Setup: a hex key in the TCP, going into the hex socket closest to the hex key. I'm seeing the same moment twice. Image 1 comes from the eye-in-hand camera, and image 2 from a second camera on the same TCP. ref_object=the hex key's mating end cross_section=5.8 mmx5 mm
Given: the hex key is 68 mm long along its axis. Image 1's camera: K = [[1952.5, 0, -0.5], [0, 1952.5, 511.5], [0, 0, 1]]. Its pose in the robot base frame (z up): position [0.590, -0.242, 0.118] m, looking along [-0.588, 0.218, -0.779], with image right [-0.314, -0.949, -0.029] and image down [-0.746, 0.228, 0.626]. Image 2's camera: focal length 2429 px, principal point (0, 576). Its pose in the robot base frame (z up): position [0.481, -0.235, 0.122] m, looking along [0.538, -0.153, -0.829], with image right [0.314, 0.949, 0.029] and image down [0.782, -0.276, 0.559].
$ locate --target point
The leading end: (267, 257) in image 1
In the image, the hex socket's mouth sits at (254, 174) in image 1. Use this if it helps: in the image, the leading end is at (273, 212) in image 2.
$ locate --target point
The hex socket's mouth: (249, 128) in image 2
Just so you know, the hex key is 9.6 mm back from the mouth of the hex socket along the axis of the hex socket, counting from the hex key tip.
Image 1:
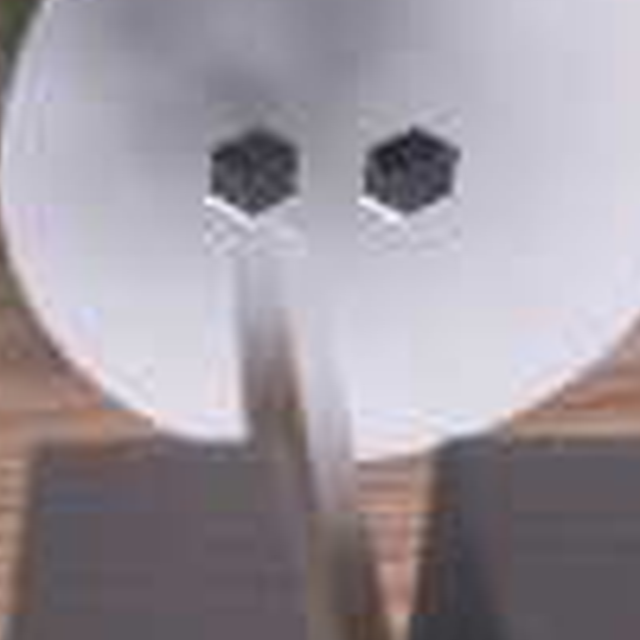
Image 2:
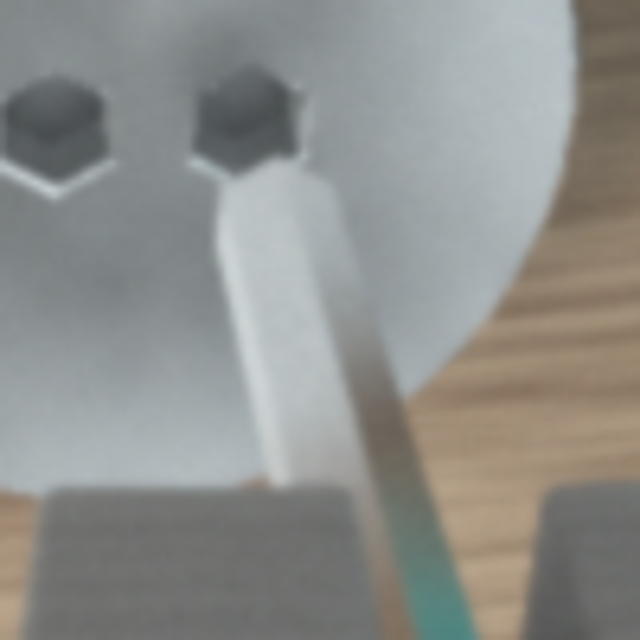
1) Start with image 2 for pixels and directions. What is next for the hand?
It's lined up and straight, so slide it straight in.
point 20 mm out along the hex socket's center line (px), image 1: (282, 360)
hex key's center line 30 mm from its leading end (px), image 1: (321, 608)
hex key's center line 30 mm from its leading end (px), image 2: (376, 585)
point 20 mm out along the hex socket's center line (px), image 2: (304, 322)
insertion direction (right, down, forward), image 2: [-0.03, -0.56, 0.83]
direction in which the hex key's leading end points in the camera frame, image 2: [-0.03, -0.56, 0.83]
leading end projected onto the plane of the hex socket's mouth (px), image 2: (249, 126)
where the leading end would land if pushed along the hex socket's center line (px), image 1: (255, 175)

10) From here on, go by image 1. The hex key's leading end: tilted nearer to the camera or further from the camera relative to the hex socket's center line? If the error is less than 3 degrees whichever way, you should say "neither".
neither

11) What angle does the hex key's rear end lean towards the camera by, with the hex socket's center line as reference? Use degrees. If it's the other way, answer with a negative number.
-0.1
